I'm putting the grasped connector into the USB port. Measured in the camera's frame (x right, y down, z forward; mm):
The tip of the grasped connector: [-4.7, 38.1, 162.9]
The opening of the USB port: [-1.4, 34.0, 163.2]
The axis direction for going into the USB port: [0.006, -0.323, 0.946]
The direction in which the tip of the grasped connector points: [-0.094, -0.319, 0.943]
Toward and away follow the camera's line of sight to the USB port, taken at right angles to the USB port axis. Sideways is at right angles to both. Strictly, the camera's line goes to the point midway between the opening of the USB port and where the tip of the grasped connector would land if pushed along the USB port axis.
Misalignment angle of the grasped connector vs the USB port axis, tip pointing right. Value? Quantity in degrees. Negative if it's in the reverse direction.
-6
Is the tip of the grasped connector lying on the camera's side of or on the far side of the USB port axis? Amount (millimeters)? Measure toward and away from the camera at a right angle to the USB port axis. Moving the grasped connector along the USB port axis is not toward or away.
Far side, 4.0 mm
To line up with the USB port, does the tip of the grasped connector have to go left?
No
